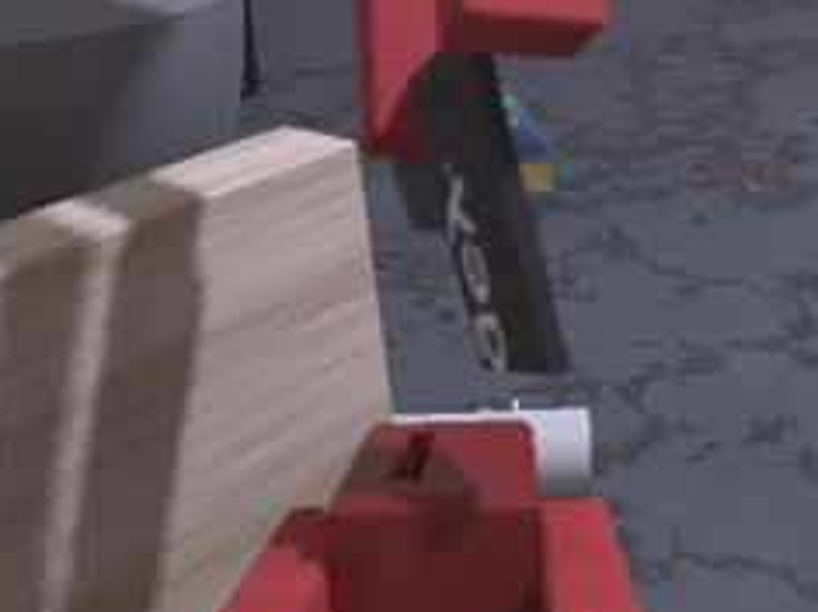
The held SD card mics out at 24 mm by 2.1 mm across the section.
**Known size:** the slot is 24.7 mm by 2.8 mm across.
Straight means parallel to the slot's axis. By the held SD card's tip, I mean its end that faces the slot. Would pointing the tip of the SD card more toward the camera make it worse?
Yes
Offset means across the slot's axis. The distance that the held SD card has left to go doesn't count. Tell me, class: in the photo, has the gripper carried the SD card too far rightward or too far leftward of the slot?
It has carried it too far rightward.
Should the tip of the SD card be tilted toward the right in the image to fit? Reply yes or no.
no
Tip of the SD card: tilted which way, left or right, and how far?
12° to the right
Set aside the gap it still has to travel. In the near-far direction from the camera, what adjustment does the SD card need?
Move it farther from the camera.
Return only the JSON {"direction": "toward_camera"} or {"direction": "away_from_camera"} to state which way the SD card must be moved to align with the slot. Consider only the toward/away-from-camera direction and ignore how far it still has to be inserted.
{"direction": "away_from_camera"}
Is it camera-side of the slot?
Yes.
